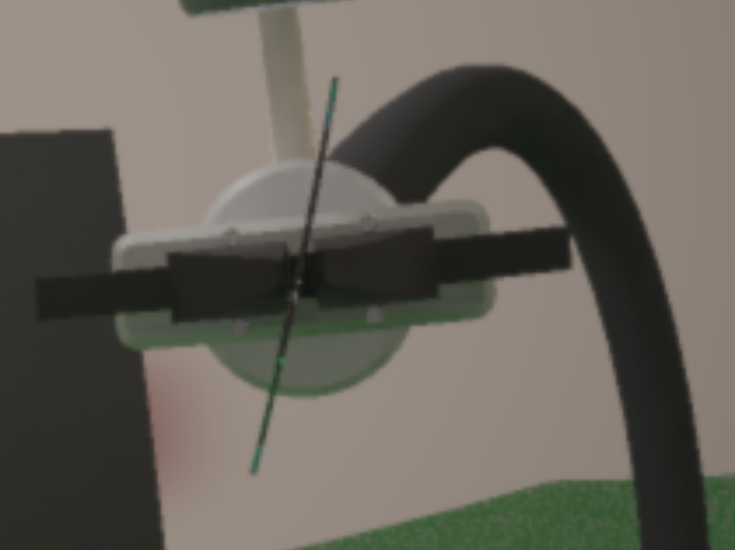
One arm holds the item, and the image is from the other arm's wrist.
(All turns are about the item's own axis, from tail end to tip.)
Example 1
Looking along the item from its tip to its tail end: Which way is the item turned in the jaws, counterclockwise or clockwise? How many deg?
16.8° clockwise
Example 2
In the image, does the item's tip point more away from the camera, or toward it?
toward
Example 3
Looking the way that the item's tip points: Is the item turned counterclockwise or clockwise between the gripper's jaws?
counterclockwise
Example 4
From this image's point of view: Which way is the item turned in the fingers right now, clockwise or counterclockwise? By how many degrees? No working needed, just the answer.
16.8° clockwise
